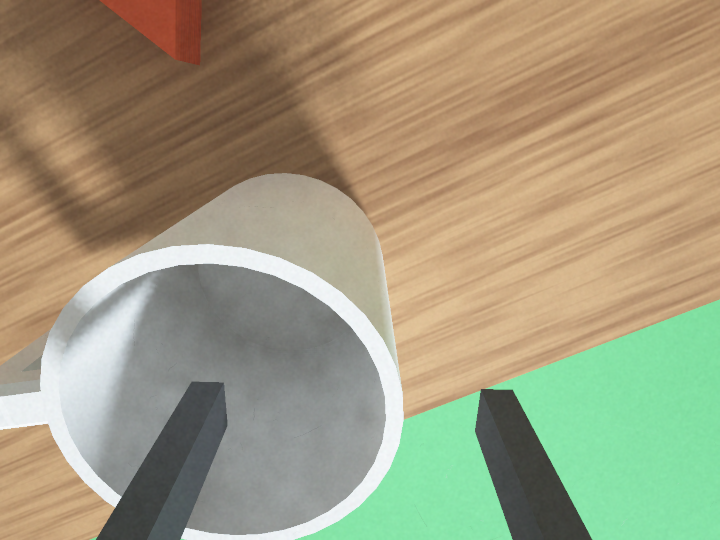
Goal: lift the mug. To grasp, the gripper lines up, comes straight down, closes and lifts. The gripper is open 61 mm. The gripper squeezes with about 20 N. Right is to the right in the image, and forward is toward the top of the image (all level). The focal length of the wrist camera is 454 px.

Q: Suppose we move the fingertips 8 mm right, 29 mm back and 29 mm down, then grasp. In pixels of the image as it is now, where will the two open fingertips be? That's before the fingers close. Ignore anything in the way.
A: (284, 421) and (472, 425)

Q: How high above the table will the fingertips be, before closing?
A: 38 mm

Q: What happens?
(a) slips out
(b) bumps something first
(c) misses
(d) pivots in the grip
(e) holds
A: b

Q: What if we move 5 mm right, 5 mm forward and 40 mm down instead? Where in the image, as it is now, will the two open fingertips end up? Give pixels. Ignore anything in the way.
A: (274, 312) and (463, 317)

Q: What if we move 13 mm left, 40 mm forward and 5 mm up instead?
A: (133, 251) and (435, 259)

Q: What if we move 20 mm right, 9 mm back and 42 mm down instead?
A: (323, 346) and (503, 351)

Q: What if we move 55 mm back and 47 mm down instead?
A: (275, 447) and (433, 451)

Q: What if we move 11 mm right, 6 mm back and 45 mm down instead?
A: (298, 335) and (477, 340)

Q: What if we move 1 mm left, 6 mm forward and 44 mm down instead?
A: (257, 302) and (442, 307)

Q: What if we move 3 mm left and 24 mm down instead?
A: (239, 351) and (447, 357)
